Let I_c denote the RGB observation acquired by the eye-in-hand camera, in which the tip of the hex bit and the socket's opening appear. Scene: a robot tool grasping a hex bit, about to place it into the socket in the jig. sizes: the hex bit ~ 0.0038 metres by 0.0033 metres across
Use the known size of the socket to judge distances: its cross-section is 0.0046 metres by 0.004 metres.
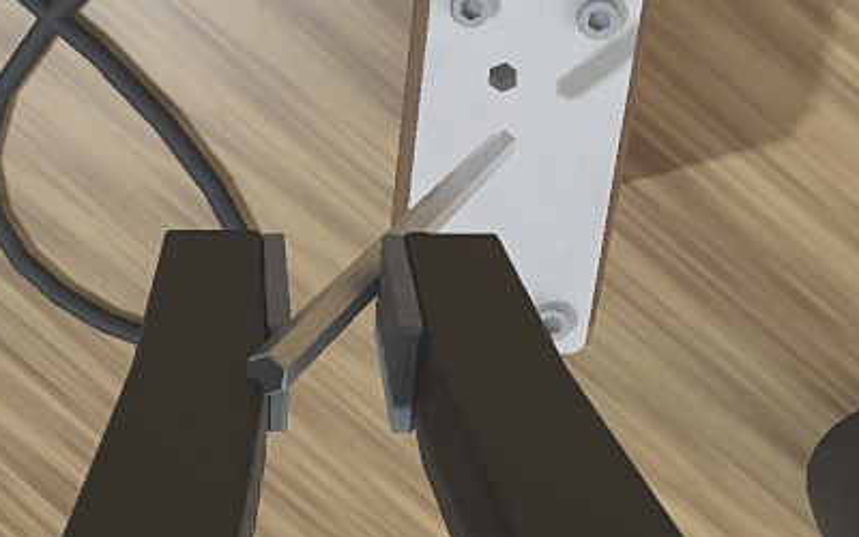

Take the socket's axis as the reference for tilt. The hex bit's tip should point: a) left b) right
a
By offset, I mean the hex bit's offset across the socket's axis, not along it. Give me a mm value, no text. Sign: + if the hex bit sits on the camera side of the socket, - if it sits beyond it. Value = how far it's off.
-4
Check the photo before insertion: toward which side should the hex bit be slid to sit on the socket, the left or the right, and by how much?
The right, 1 mm
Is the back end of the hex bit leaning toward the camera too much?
Yes
